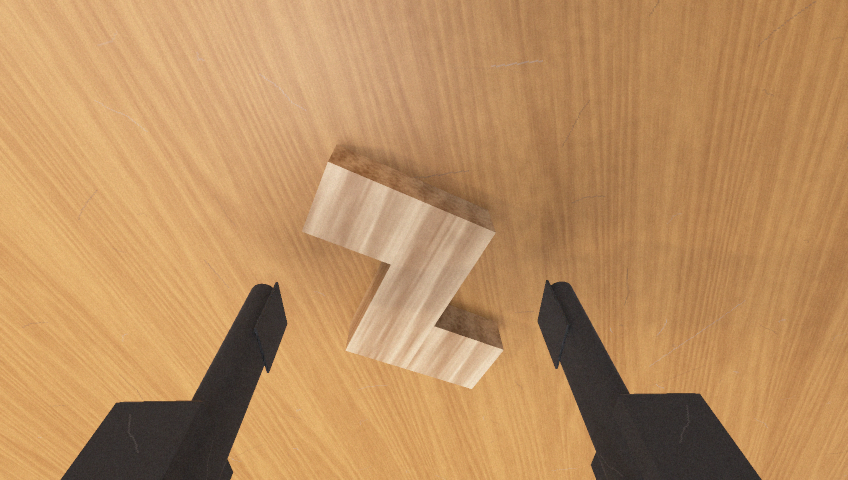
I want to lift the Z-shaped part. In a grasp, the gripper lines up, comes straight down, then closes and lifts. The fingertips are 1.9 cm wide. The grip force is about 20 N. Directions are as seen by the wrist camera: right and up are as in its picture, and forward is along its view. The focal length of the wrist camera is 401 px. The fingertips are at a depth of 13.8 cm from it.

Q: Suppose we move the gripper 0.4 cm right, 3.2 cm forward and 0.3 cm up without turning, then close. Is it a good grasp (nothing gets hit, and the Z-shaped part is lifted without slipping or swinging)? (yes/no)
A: yes
